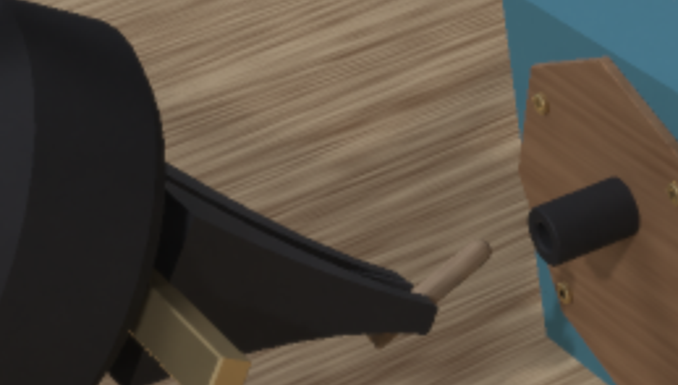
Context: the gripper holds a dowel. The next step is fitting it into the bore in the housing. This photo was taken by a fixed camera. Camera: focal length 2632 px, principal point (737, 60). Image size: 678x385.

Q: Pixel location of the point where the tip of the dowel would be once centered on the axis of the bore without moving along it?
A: (498, 255)
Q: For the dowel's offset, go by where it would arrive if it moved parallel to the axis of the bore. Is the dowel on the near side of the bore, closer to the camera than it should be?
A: No
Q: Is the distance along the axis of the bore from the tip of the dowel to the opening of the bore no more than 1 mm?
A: no
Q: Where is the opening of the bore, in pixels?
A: (543, 237)
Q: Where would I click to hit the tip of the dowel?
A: (488, 243)
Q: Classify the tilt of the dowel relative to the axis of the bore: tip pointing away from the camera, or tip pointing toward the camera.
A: toward
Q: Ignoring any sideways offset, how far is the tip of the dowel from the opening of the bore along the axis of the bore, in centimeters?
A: 1.0 cm
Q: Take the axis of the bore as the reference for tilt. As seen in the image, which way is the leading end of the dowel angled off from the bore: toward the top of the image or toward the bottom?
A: top
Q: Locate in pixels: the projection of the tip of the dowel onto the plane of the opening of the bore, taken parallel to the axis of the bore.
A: (532, 226)
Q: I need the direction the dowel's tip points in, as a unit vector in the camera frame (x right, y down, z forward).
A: [0.74, -0.61, 0.28]
